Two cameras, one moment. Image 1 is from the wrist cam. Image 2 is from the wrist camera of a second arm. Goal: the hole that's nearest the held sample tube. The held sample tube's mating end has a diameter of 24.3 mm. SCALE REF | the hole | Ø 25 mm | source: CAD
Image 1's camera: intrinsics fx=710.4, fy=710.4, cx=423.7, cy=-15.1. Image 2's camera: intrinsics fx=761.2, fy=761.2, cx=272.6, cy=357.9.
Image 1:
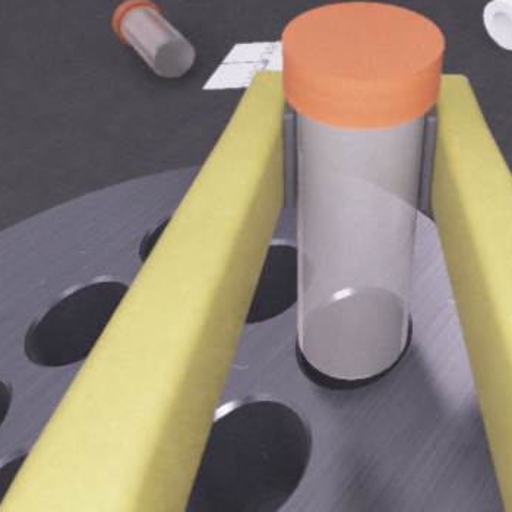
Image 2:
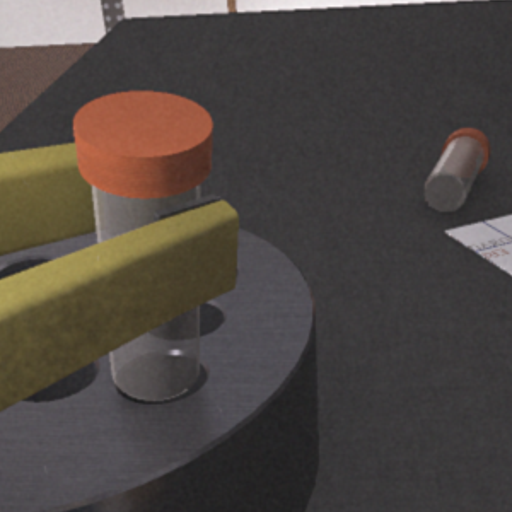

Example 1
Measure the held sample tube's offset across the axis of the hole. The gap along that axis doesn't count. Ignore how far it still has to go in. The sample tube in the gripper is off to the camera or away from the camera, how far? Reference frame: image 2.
To the camera, 1.0 mm.
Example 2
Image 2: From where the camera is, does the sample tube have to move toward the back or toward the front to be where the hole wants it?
back
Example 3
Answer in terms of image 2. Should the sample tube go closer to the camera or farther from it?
Farther
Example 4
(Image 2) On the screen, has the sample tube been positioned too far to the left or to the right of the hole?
It has been positioned too far to the left.
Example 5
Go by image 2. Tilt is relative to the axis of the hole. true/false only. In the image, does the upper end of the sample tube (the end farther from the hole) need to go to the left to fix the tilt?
true
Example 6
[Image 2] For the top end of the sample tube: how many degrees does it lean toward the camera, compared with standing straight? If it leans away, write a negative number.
+12°
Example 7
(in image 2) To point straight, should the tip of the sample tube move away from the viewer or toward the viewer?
toward
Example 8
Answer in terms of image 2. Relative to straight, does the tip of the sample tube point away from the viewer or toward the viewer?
away
